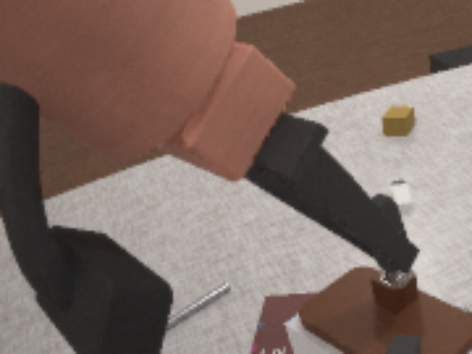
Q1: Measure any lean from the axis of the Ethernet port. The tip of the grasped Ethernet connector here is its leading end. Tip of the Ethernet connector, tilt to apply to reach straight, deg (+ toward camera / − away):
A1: 5.6°

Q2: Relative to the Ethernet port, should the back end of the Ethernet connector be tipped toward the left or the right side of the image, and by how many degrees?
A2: Toward the right side, 7.9 degrees

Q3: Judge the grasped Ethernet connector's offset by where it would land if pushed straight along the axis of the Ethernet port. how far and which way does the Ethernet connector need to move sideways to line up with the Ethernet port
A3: 5.0 mm left

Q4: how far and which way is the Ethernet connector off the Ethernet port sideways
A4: 5.0 mm right

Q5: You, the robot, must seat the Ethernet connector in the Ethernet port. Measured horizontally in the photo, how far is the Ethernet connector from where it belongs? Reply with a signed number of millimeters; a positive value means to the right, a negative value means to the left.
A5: +5.0 mm

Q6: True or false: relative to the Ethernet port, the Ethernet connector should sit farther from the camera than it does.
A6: True
